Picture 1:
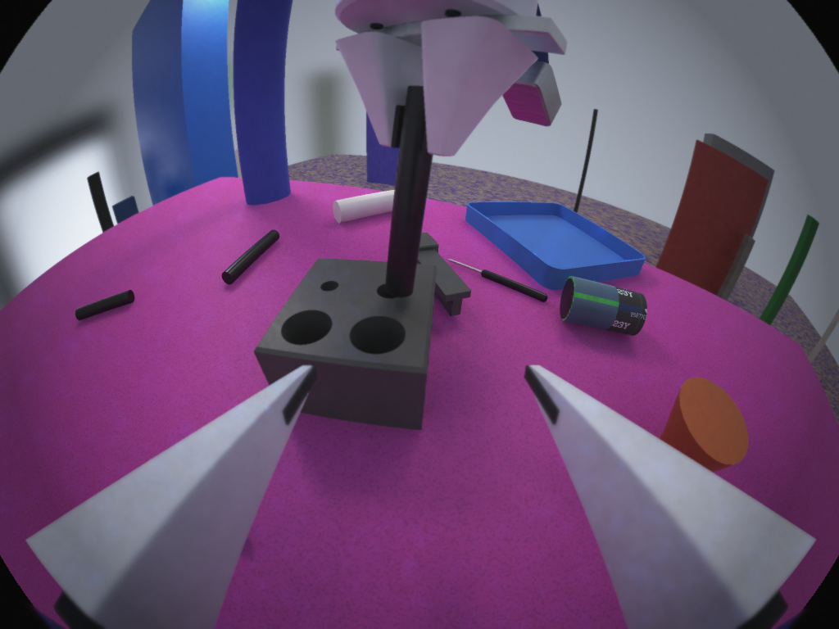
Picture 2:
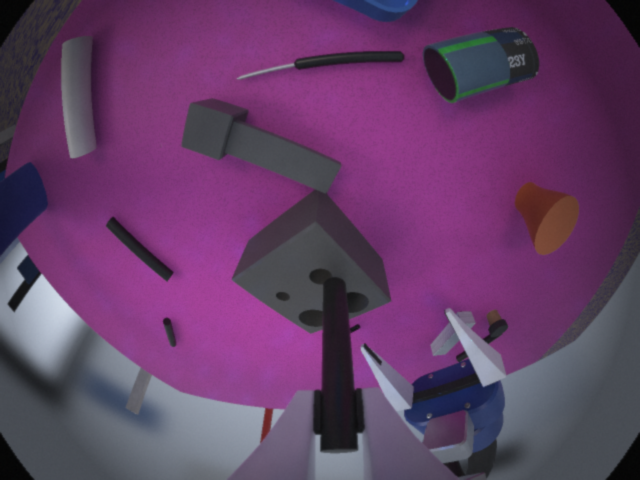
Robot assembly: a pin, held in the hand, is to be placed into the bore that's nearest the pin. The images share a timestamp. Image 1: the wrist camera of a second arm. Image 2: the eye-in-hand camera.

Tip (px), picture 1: (398, 289)
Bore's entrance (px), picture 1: (390, 290)
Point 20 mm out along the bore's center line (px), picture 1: (389, 254)
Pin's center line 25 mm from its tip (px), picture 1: (404, 239)
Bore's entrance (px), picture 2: (320, 276)
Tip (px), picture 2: (334, 285)
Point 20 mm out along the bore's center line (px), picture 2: (319, 304)
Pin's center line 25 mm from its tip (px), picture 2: (335, 319)
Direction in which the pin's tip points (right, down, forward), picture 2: [0.02, -0.52, 0.85]
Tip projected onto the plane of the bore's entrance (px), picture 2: (334, 279)
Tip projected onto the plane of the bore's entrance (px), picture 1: (399, 298)
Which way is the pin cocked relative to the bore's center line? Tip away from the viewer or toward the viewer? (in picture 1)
Toward
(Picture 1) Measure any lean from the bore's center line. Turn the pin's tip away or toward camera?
away
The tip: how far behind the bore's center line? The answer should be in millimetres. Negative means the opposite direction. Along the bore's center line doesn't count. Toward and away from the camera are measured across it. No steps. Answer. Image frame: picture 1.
-7.2
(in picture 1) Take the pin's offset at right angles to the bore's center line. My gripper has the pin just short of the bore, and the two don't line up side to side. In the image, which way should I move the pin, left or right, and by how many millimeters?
Left, 4.1 mm
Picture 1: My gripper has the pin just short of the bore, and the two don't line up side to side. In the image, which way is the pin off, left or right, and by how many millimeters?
Right, 4.1 mm
